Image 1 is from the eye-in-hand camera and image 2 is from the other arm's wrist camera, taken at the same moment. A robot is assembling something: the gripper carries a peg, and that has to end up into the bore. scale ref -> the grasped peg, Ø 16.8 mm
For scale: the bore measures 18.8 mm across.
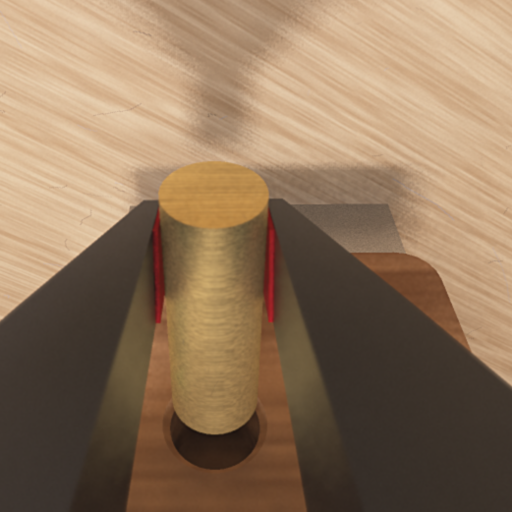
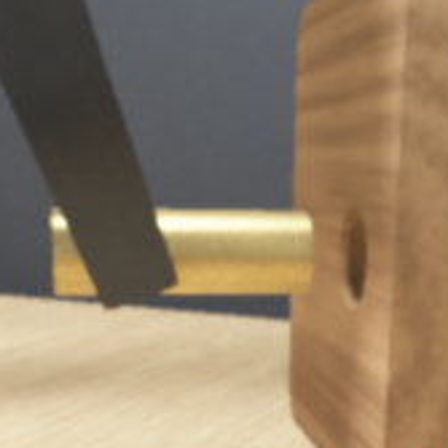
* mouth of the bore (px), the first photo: (214, 421)
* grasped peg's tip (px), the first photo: (214, 394)
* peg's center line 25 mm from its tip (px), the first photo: (214, 306)
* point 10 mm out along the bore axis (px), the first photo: (214, 392)
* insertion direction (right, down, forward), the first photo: [0.01, 0.82, 0.57]
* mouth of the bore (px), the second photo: (352, 257)
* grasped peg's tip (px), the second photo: (303, 252)
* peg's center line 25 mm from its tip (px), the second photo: (183, 252)
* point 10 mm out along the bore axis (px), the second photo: (306, 257)
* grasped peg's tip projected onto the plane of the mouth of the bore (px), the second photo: (352, 253)
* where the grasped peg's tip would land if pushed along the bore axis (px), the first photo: (215, 426)
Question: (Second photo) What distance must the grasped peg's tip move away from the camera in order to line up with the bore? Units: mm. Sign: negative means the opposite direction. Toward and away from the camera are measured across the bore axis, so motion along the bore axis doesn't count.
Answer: 0.1
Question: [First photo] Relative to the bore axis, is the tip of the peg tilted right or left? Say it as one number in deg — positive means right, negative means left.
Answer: 0
